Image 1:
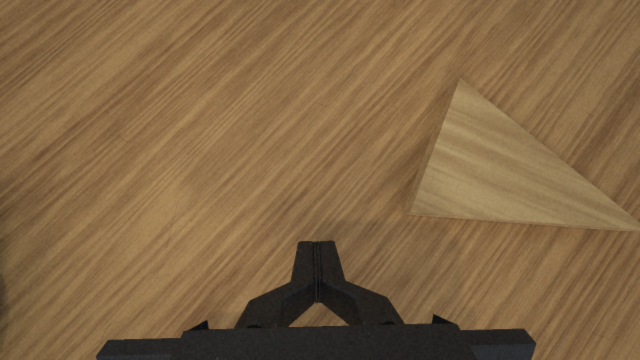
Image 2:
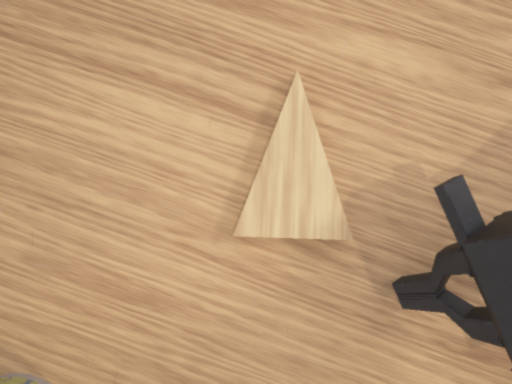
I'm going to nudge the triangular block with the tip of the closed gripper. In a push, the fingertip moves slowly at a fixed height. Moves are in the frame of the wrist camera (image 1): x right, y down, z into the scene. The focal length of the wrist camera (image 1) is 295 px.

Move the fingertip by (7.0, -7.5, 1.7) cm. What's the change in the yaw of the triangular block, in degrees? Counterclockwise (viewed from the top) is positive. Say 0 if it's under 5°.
-12

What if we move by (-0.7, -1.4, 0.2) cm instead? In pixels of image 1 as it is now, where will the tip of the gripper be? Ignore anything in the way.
(302, 220)
